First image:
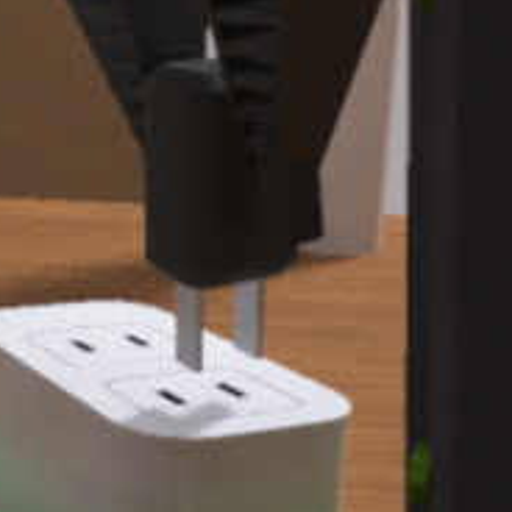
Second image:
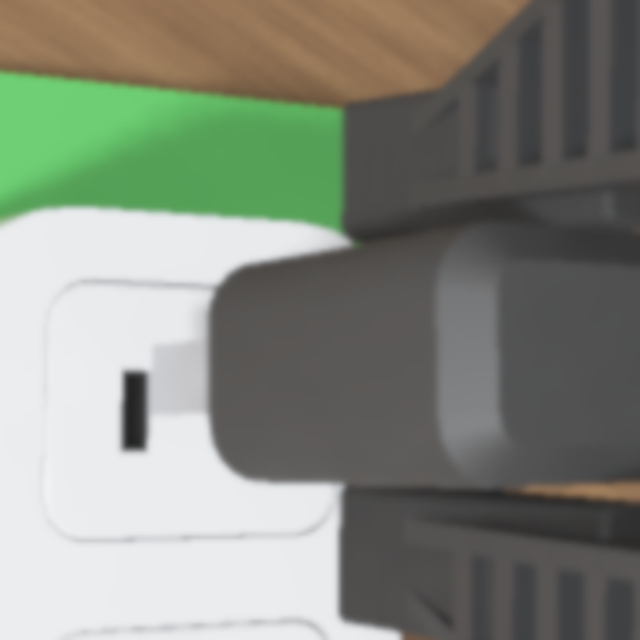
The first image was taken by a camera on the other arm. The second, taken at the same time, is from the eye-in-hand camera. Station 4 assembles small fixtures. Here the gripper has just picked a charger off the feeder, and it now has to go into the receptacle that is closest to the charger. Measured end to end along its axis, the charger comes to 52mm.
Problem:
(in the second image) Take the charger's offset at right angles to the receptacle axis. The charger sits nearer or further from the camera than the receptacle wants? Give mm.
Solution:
Nearer, 1.1 mm.
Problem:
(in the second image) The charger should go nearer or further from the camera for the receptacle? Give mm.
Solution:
Further, 1.1 mm.
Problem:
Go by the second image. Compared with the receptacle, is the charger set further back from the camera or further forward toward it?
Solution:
Further forward
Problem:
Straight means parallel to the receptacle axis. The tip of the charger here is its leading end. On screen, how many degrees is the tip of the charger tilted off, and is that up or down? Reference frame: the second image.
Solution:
3°, down
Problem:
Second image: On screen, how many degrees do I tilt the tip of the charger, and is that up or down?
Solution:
3°, up
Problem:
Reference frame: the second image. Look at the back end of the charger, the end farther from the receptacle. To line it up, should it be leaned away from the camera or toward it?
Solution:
Toward it
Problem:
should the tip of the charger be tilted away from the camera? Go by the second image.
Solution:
yes
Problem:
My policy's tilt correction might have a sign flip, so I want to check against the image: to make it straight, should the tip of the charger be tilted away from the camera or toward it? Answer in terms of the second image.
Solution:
The tip should be tilted away from the camera.
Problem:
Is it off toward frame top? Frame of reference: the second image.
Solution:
Yes
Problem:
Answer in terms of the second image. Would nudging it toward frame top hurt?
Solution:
Yes
